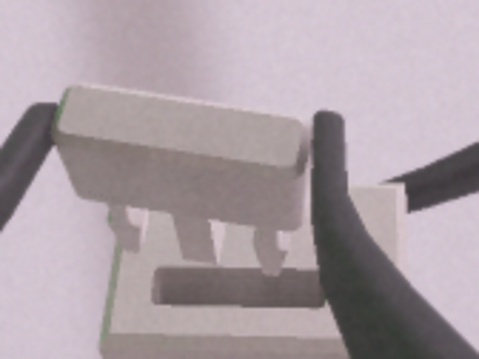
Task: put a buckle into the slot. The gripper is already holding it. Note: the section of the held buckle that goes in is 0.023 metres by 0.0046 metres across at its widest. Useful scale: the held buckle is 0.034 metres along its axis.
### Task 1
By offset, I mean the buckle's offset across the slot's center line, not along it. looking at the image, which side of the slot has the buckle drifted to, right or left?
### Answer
left

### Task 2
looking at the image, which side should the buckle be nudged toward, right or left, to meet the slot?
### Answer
right

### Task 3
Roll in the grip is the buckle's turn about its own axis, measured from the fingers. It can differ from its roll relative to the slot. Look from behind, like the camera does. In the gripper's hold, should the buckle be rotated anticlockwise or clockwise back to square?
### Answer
It should be rotated anticlockwise by 8 degrees.

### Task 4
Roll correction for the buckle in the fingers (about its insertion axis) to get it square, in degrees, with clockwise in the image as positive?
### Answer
-8°

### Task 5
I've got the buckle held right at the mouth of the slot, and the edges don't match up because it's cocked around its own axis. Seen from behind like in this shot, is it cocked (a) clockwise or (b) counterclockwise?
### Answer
a

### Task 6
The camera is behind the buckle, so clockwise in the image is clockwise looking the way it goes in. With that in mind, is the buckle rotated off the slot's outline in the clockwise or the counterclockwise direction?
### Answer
It's rotated off in the clockwise direction.

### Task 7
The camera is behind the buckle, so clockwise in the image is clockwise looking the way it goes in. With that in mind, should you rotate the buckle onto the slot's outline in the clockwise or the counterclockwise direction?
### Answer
Rotate it in the counterclockwise direction.

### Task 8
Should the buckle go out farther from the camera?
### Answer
No

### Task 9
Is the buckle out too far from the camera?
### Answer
Yes

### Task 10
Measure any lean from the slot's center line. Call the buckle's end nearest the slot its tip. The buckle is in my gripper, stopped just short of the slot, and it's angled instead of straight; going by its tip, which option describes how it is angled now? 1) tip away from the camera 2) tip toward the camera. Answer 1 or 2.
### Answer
1
